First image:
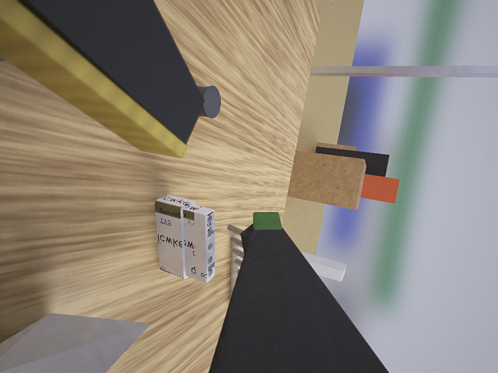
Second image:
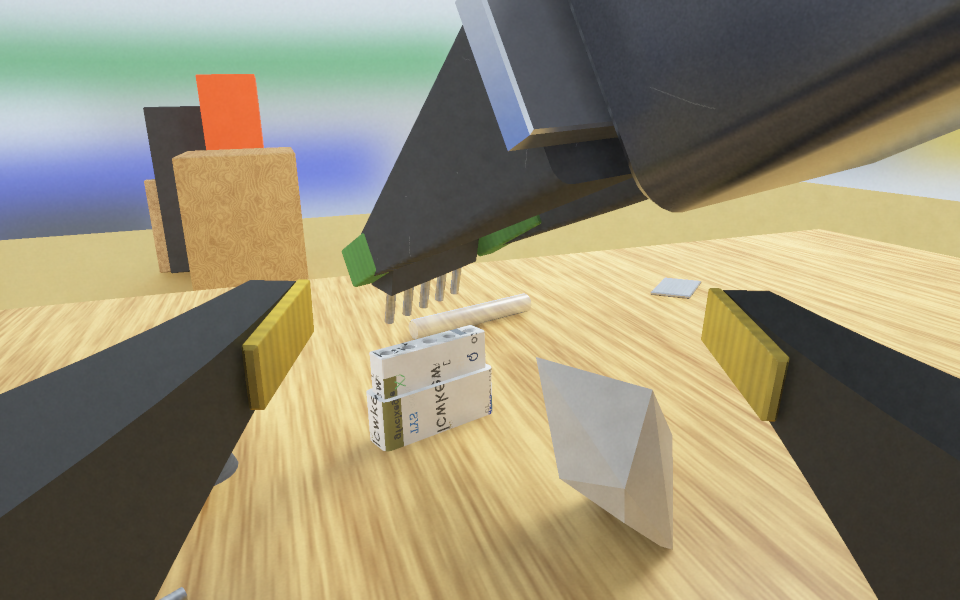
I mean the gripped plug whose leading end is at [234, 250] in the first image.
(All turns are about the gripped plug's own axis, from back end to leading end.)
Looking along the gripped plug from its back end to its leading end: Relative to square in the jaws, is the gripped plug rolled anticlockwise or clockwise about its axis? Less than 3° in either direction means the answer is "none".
anticlockwise
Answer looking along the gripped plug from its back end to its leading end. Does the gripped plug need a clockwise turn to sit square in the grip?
yes
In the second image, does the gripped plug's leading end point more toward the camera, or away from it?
away
